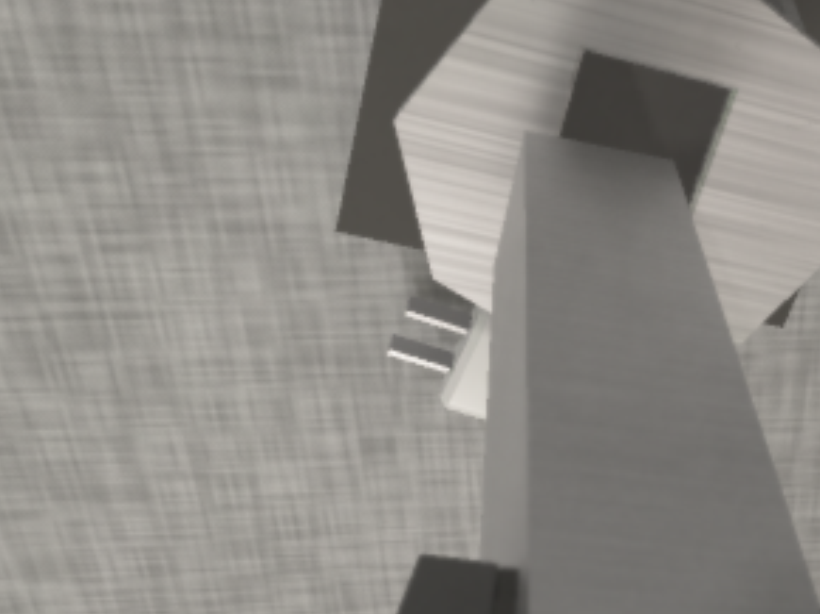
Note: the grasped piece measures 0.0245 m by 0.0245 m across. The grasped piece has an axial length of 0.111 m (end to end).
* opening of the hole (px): [638, 138]
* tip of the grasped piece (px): [583, 213]
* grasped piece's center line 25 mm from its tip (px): [591, 284]
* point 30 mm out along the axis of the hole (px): [641, 230]
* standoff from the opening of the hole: 11.5 mm
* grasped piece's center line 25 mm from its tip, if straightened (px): [578, 301]
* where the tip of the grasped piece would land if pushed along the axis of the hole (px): [584, 179]

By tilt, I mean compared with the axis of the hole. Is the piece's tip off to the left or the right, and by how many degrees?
The left, 4°

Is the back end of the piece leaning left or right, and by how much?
Right, 4°

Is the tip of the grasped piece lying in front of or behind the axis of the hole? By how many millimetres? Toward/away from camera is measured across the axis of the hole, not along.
8.3 mm behind

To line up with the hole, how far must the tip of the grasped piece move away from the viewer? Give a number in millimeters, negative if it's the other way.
-8.3

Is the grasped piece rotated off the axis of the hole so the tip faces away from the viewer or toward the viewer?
away

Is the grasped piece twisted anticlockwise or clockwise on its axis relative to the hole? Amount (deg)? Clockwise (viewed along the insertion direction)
2° anticlockwise
